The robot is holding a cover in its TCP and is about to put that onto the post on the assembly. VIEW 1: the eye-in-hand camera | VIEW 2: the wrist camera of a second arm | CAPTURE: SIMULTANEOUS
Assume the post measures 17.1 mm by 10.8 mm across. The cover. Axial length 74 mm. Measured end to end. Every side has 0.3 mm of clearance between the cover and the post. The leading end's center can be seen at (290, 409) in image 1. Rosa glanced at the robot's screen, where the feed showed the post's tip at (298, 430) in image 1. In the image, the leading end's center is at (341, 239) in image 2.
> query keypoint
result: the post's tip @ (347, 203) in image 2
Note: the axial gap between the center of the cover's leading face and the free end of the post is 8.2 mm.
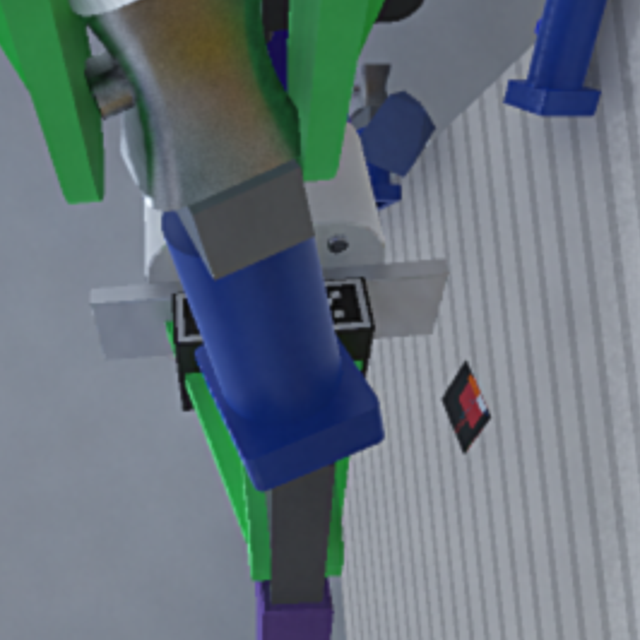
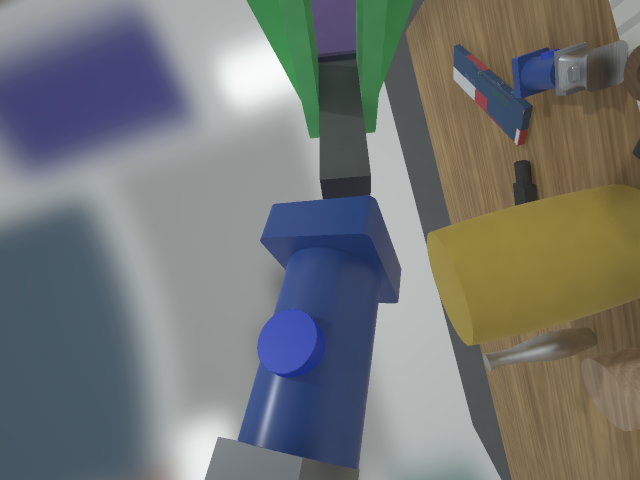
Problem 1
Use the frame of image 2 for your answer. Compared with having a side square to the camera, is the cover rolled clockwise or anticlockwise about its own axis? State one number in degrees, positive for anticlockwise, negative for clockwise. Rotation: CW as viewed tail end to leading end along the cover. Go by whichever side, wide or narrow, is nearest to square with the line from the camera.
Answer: 24
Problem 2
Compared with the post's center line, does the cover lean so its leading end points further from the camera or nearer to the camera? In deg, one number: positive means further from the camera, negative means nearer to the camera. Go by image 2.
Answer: -1
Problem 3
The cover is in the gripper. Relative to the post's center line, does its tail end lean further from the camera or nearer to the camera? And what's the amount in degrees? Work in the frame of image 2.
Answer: further, 1°
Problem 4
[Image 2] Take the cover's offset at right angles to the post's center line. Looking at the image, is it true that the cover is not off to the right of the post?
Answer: Yes
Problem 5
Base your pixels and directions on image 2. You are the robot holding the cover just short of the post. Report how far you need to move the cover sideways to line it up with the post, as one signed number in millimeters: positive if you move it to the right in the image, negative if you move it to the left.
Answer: +2 mm
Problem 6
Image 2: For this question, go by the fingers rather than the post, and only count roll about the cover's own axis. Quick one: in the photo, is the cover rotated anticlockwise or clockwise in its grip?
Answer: It's rotated anticlockwise in its grip.
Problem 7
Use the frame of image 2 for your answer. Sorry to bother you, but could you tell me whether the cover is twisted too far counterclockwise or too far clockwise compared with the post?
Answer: Counterclockwise
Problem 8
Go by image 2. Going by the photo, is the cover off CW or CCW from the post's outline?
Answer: It's off 15° CCW.
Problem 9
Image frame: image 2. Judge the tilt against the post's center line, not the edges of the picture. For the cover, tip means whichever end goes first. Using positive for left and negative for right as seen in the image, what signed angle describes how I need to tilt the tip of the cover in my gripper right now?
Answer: 12°
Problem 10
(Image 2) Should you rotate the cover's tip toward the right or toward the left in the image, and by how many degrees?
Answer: Toward the left, 12°
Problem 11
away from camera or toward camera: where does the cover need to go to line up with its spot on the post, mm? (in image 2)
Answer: toward camera, 3 mm
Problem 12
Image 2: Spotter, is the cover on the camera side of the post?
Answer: No
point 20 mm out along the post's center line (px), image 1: (301, 347)
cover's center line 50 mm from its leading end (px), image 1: (214, 151)
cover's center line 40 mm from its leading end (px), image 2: (300, 442)
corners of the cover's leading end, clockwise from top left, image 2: (269, 203), (374, 193), (402, 270), (318, 270)
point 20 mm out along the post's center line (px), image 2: (352, 281)
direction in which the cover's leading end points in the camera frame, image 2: [0.20, -0.83, 0.52]
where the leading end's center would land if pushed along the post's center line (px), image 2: (339, 210)
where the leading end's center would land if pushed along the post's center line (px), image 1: (289, 441)
